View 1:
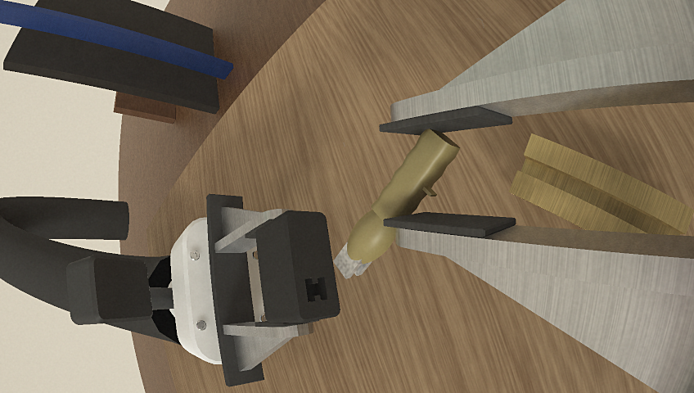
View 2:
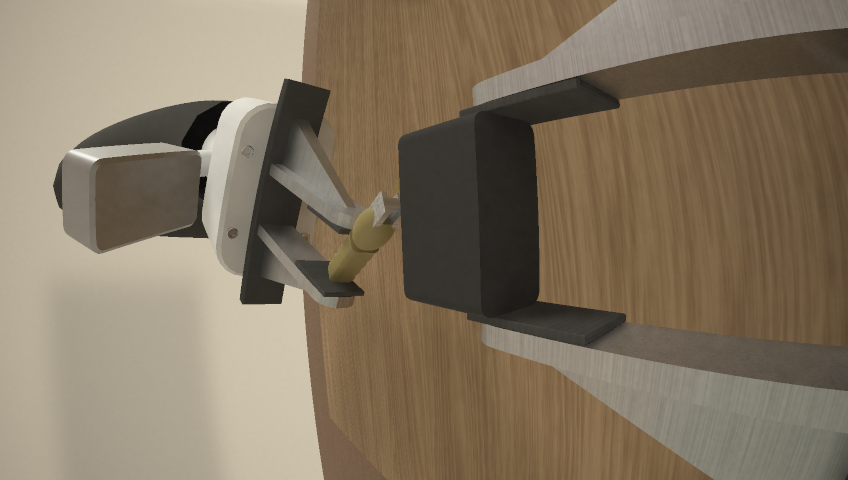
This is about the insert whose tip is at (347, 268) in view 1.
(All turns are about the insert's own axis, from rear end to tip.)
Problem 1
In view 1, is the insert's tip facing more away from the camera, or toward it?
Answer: away
